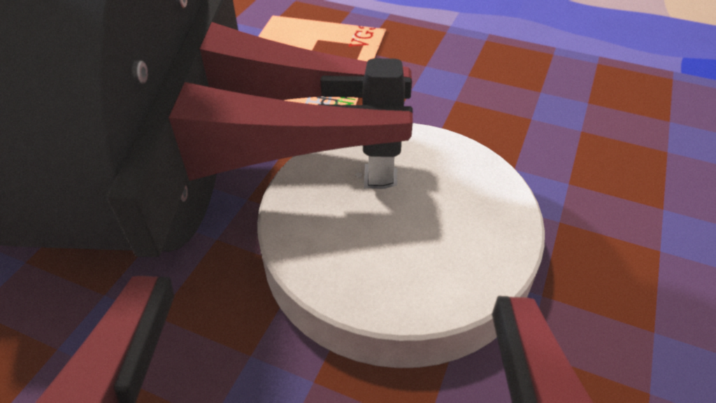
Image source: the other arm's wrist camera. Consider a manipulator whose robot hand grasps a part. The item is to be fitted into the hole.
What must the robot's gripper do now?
It's lined up and straight, so push it straight in.
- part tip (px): (381, 176)
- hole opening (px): (380, 176)
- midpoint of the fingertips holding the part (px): (411, 102)
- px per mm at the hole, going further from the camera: 2.3
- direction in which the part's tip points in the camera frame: [0.01, 0.68, 0.73]
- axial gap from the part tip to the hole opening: 0.2 mm
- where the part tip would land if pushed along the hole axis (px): (381, 176)
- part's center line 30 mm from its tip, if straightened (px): (383, 93)
